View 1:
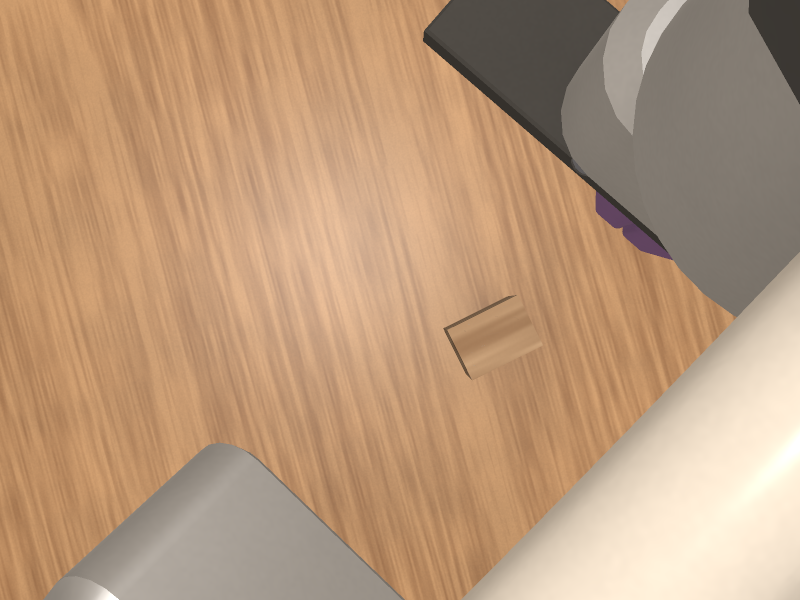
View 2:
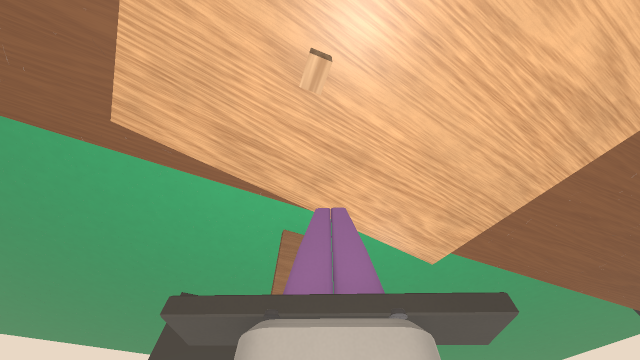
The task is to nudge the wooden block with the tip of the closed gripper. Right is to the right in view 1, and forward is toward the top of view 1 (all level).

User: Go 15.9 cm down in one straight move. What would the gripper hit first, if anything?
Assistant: Nothing
